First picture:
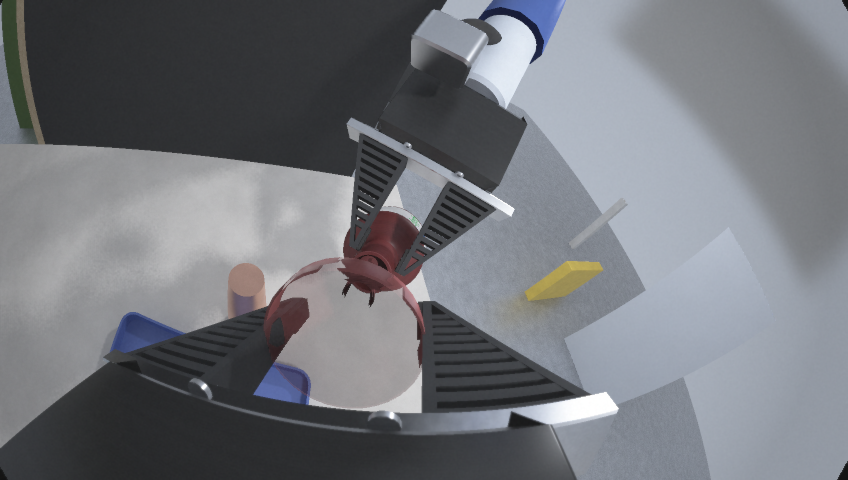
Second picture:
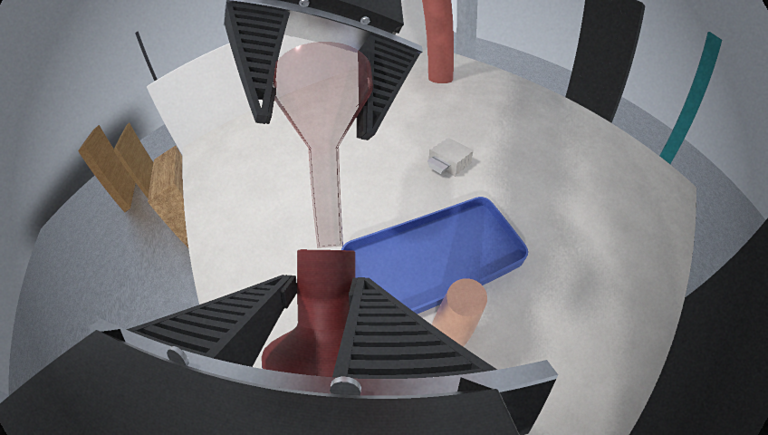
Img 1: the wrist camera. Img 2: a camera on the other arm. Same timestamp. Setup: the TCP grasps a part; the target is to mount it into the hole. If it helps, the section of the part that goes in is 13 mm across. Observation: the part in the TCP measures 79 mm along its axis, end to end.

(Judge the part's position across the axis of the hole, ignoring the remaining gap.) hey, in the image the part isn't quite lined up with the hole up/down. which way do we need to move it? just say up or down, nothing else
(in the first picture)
down
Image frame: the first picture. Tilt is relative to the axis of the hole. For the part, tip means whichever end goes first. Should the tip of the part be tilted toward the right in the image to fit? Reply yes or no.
yes
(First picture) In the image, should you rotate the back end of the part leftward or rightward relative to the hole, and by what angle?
Leftward, 6°
